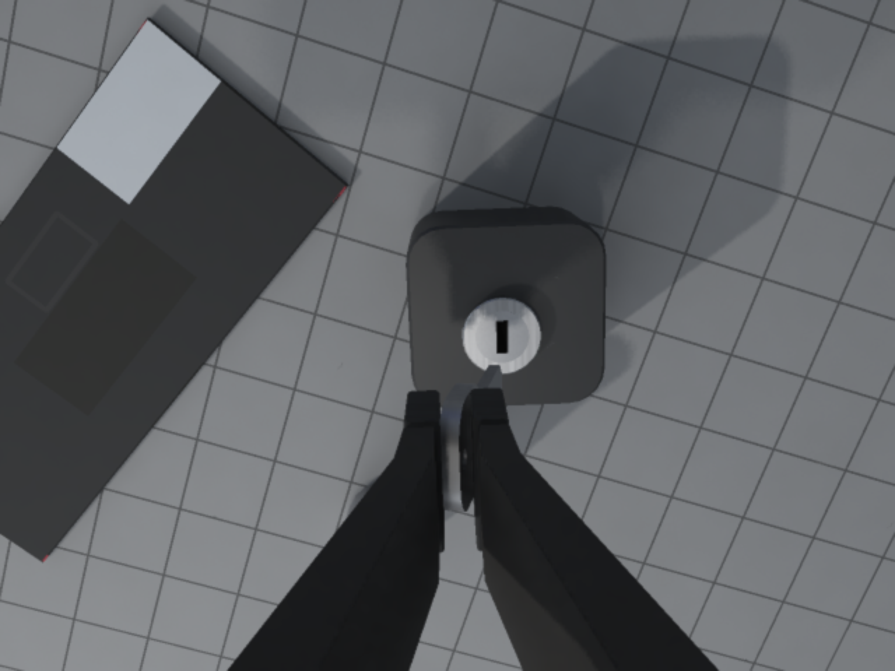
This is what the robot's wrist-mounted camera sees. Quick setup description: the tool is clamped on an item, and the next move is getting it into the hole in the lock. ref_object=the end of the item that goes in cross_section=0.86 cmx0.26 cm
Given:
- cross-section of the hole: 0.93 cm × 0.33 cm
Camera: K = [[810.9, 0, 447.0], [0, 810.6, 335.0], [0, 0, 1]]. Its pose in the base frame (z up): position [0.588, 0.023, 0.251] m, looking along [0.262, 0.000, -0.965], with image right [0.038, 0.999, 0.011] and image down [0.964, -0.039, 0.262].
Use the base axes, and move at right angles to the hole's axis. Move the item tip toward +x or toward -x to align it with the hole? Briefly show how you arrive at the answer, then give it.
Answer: Move to the right ≈ 3.9 mm, along [-0.21, 0.98, 0.00]
Move away from the viewer ≈ -1.5 mm, along [0.98, 0.21, 0.00]
x: 3.9 × -0.21 + -1.5 × 0.98 = -2.3 mm
So: -x

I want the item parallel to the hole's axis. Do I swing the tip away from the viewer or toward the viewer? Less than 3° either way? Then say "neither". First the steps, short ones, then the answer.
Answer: Tip at [496, 378]
50 mm back along its center line: [453, 461]
If it were straight, that would be at [516, 466]
The difference has a component of 16.4 px toward the viewer
At about 5.14 px/mm, that's 16.4 / 5.14 = 3.2 mm
Its rear end leans asin(3.2 / 50) = 4° that way, so its tip points away from the viewer
So: Toward

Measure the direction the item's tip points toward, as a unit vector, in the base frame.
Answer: [0.02, 0.22, -0.97]

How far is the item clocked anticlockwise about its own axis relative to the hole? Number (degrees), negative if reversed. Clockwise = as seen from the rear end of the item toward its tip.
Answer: 0

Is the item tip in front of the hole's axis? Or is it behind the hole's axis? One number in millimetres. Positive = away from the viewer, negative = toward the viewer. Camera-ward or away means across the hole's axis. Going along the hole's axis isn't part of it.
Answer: 1.5

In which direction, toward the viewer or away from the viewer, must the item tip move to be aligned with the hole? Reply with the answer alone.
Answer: Toward

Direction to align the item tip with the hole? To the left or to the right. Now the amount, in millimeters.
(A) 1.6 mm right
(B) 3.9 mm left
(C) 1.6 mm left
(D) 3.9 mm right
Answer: D

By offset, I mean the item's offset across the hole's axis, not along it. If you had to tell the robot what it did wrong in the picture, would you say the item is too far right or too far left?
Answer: I'd say it's too far left.

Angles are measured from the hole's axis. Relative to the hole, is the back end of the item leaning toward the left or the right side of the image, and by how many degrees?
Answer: Toward the left side, 12 degrees

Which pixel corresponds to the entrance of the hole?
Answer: [502, 337]

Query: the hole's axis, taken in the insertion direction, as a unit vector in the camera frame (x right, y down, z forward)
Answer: [-0.01, -0.26, 0.96]

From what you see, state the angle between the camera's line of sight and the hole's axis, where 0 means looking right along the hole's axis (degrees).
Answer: 16°

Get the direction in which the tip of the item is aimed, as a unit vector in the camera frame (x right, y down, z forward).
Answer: [0.21, -0.25, 0.94]

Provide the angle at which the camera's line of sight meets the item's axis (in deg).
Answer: 20°

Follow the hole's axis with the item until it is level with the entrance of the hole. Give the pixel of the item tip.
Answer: [489, 345]
